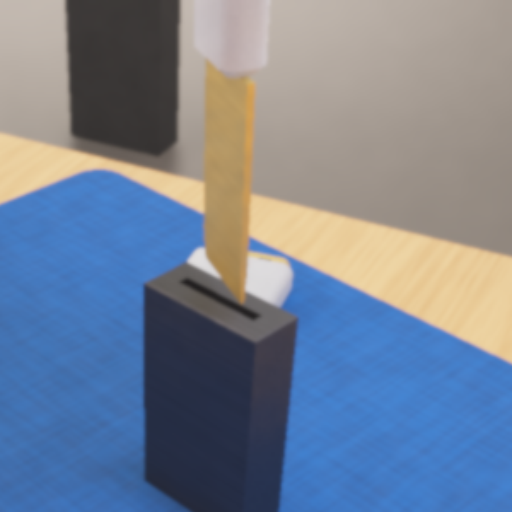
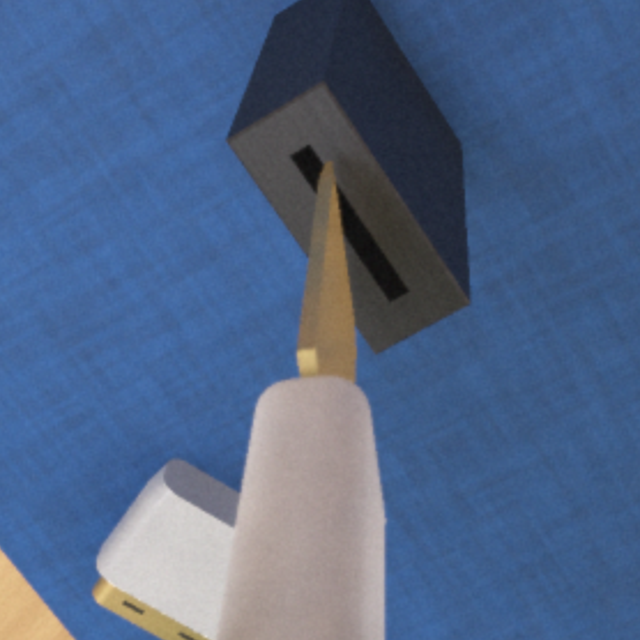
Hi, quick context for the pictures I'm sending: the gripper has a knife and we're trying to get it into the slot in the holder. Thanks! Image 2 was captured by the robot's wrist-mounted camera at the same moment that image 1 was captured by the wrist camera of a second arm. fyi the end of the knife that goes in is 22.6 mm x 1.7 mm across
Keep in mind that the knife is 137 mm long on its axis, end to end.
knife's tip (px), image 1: (224, 279)
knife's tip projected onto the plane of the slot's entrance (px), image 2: (342, 228)
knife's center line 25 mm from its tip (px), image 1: (226, 181)
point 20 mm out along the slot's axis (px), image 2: (341, 291)
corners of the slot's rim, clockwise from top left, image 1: (178, 282), (187, 277), (262, 315), (253, 320)
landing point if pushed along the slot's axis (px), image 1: (223, 296)
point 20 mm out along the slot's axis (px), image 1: (223, 221)
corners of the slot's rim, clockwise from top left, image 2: (289, 155), (309, 143), (409, 291), (389, 302)
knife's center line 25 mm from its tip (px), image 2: (332, 331)
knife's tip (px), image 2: (340, 243)
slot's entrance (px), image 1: (219, 298)
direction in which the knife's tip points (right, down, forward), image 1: [0.03, 0.77, 0.63]
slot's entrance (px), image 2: (350, 224)
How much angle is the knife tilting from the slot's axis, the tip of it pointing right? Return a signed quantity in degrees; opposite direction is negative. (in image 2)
-1.4
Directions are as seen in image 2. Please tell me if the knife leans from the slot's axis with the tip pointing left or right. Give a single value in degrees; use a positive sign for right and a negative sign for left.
-1.4
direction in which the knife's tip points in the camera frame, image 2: [0.05, -0.42, 0.91]
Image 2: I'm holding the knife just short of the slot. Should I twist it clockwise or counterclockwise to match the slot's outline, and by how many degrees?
Counterclockwise, 25.3 degrees.
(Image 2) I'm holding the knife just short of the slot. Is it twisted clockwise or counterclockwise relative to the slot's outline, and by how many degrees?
Clockwise, 25.3 degrees.
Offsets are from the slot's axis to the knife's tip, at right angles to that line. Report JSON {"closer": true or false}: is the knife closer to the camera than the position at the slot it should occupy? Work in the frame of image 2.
{"closer": false}
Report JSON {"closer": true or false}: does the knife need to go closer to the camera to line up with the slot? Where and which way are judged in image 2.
{"closer": true}
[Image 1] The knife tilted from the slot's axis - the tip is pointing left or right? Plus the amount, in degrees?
1.2° right
